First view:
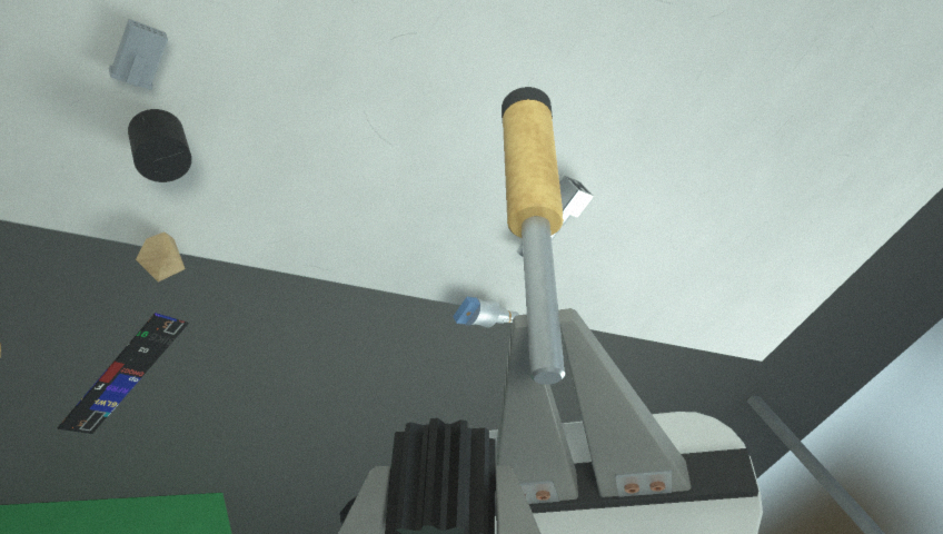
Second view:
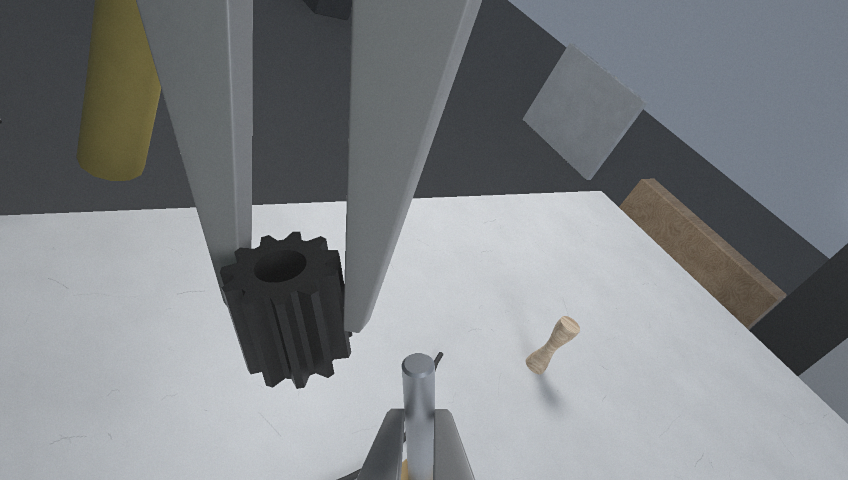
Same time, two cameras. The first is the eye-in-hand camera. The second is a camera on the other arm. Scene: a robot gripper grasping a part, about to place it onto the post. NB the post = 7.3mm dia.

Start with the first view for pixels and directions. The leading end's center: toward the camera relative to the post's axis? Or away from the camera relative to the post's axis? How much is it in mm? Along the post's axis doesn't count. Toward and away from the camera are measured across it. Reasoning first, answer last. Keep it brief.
The first view: leading end at (444, 439), post at (547, 378)
The second view: leading end at (299, 347), post at (418, 363)
Let g be the gap along the axis, d the offset away from the first view's camera, and s the offset to the right in the first view
s ≈ -22.7 mm
In the first view it looks 11.8 mm out along the axis: 0.89 g + 0.46 d + 0.04 s = 11.8
In the second view it looks 4.2 mm out along the axis: 0.67 g - 0.72 d - 0.19 s = 4.2
Solving: g = 9.6 mm, d = 9.1 mm
Answer: away, 9.1 mm
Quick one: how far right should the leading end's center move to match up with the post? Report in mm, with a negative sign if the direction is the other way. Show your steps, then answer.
Leading end at (444, 439), post at (547, 378)
Gap along the axis ≈ 9.6 mm
Pushed straight on, it lands at (445, 399)
Its miss has a component of 102.6 px left
Scale that way ≈ 4.53 px/mm
Offset = 102.6 / 4.53 = 22.6 mm
Answer: 22.6
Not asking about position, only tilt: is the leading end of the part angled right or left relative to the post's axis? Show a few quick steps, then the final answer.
Leading end at (444, 439)
10 mm back along its center line: (442, 485)
If it were straight, that would be at (443, 485)
The difference has a component of 1.4 px left
At about 4.78 px/mm, that's 1.4 / 4.78 = 0.3 mm
Its rear end leans asin(0.3 / 10) = 2° that way, so its leading end points right
Answer: right
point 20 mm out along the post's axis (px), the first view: (555, 469)
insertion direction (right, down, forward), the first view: [0.00, -0.79, 0.61]
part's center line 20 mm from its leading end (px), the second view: (281, 271)
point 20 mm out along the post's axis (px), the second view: (415, 295)
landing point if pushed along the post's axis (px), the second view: (306, 378)
